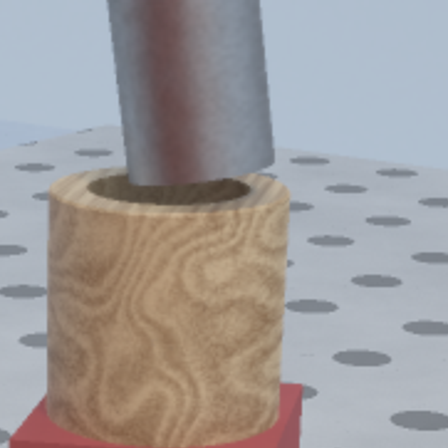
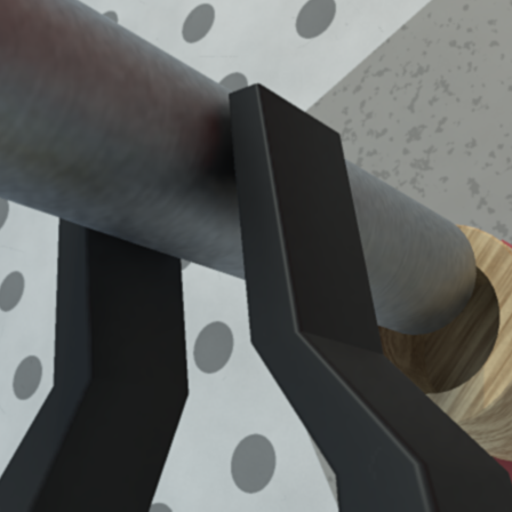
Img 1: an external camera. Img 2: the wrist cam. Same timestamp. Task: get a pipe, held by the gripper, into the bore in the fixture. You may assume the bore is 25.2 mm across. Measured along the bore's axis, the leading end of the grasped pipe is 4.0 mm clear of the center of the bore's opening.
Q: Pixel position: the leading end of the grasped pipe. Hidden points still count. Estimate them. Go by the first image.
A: (201, 171)
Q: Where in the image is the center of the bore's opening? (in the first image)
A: (168, 187)
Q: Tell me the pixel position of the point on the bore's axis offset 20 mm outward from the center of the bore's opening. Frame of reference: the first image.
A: (172, 54)
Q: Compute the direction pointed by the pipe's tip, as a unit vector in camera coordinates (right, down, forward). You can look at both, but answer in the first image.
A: [0.14, 0.94, 0.32]
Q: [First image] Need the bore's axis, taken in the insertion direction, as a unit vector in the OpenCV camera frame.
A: [0.00, 0.92, 0.39]
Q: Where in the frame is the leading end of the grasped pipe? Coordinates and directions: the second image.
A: (417, 273)
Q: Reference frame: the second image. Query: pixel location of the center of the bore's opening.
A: (433, 322)
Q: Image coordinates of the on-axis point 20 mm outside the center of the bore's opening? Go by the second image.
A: (372, 292)
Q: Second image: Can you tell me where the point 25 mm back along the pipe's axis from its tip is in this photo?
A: (351, 243)
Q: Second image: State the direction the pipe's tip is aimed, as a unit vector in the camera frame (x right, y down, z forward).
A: [0.57, 0.26, 0.78]
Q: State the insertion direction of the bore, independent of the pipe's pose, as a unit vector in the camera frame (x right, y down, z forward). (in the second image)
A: [0.65, 0.35, 0.68]
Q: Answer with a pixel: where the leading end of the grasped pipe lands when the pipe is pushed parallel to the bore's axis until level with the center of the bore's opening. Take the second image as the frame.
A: (428, 279)
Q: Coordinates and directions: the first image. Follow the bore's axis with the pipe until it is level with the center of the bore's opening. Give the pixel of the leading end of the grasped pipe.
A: (200, 197)
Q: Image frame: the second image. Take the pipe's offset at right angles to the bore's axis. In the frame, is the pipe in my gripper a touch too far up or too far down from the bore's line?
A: up
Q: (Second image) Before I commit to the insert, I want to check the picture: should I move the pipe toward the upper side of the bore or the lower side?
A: Move it toward the lower side in the picture.
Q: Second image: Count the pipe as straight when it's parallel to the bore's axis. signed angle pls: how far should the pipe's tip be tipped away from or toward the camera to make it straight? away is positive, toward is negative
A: -8.5°
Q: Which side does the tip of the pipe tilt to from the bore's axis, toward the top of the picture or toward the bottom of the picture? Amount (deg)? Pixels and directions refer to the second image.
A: 2.3° up
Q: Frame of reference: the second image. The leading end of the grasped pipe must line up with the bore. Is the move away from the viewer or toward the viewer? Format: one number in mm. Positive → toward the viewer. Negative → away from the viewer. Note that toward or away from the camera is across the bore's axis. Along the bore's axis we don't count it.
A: +5.3
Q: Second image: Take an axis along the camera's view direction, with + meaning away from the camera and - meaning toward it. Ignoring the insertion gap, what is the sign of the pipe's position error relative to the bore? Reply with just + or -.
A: +
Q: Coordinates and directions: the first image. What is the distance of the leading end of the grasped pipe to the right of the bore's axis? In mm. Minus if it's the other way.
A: +4.9
